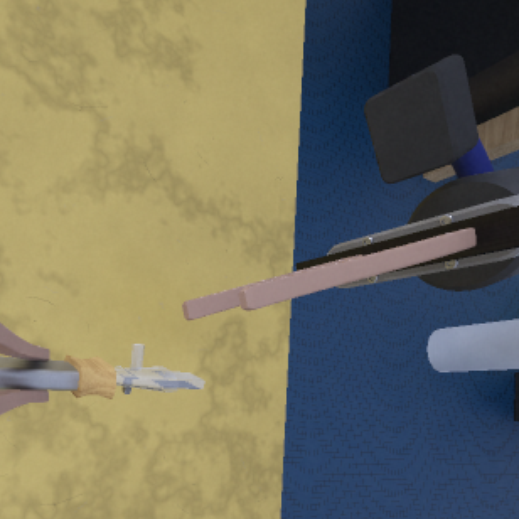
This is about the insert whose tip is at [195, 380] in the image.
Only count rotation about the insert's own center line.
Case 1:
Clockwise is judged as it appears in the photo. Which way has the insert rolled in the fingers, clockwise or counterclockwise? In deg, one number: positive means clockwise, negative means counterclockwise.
15

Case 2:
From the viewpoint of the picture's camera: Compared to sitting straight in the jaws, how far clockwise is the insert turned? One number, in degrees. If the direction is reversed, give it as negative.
15

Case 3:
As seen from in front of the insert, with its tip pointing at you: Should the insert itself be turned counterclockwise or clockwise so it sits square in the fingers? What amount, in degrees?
Clockwise, 15 degrees
